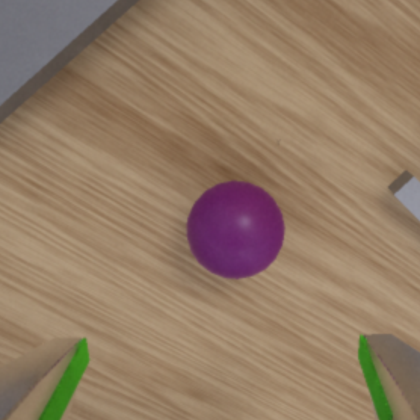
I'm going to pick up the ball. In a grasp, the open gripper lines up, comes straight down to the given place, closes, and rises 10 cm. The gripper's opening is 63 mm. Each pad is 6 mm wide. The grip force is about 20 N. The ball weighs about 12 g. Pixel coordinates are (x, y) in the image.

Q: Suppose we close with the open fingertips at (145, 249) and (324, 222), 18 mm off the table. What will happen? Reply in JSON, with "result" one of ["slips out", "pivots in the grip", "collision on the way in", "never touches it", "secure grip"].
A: {"result": "secure grip"}
